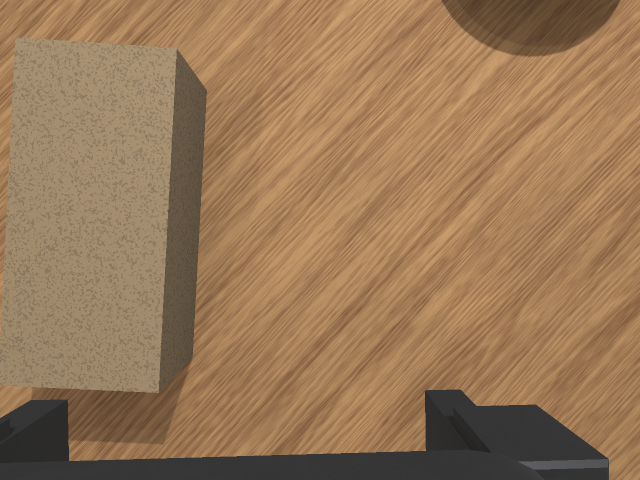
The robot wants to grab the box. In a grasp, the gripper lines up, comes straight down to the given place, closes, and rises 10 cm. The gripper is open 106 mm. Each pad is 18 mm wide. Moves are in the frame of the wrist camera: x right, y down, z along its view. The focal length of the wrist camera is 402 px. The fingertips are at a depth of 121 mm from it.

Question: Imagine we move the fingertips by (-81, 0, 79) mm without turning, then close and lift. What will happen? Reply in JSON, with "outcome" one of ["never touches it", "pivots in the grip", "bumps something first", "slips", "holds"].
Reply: {"outcome": "holds"}
